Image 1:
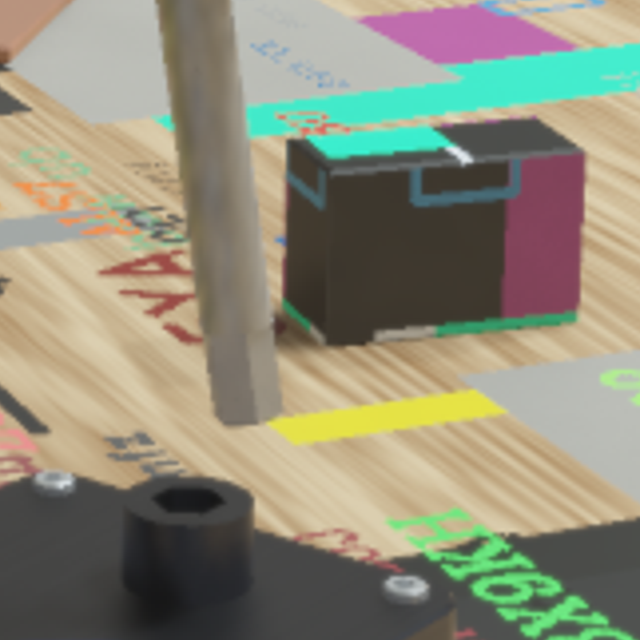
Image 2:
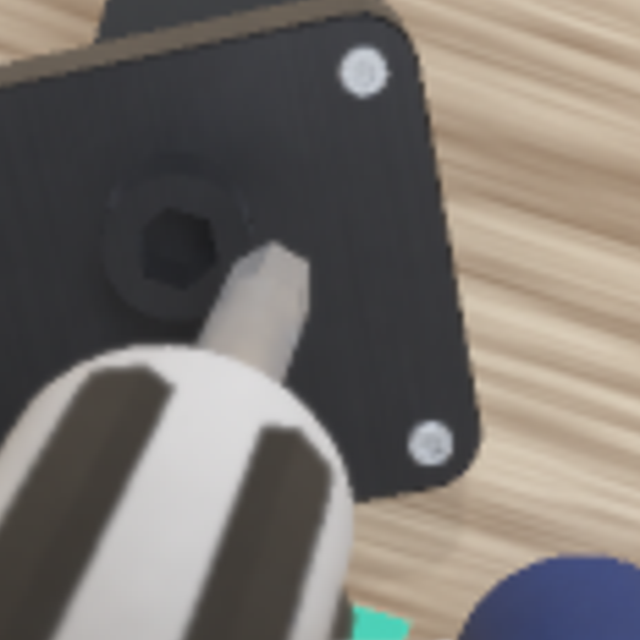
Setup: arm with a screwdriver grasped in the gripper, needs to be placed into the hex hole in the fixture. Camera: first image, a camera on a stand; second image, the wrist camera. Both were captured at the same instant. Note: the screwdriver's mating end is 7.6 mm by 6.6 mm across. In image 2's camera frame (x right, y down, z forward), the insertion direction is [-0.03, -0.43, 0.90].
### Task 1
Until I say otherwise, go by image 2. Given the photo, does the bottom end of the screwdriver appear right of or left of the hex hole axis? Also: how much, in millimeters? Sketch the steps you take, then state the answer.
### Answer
Tip at (273, 281), hex hole at (176, 249)
Gap along the axis ≈ 11.9 mm
Pushed straight in, it lands at (269, 245)
Its miss has a component of 92.9 px right
Scale that way ≈ 10.66 px/mm
Offset = 92.9 / 10.66 = 8.7 mm
Final answer: right, 8.7 mm
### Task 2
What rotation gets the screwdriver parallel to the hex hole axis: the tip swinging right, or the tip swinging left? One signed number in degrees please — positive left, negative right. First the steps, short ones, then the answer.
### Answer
Tip at (273, 281)
50 mm back along its center line: (175, 511)
If it were straight, that would be at (298, 487)
The difference has a component of 124.1 px left
At about 14.56 px/mm, that's 124.1 / 14.56 = 8.5 mm
Its tail end leans asin(8.5 / 50) = 10° that way, so its tip points right
Final answer: 10
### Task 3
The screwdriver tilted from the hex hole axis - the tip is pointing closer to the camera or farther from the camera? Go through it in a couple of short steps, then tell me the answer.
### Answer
Tip at (273, 281)
50 mm back along its center line: (175, 511)
If it were straight, that would be at (298, 487)
The difference has a component of 22.2 px farther from the camera
At about 13.41 px/mm, that's 22.2 / 13.41 = 1.7 mm
Its tail end leans asin(1.7 / 50) = 2° that way, so its tip points closer to the camera
Final answer: closer
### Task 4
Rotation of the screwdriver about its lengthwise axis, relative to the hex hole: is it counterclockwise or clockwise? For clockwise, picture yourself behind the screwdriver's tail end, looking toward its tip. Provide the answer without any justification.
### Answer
clockwise
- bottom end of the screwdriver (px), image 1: (249, 418)
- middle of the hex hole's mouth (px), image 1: (188, 499)
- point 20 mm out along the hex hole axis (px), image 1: (191, 323)
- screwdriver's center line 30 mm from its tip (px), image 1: (211, 137)
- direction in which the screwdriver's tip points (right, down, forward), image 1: [0.15, 0.97, 0.21]
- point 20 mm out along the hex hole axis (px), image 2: (175, 311)
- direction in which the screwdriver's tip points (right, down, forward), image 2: [0.14, -0.46, 0.88]
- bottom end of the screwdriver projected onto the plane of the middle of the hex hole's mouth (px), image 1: (246, 524)
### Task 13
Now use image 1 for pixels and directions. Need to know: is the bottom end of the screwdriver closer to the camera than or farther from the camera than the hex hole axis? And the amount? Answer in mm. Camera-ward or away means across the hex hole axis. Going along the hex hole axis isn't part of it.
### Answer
closer, 6.1 mm
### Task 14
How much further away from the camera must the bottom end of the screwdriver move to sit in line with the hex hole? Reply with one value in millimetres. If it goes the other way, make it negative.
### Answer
6.1
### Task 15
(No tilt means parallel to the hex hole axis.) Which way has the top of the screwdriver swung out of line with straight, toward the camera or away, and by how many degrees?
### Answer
Away from the camera, 5°
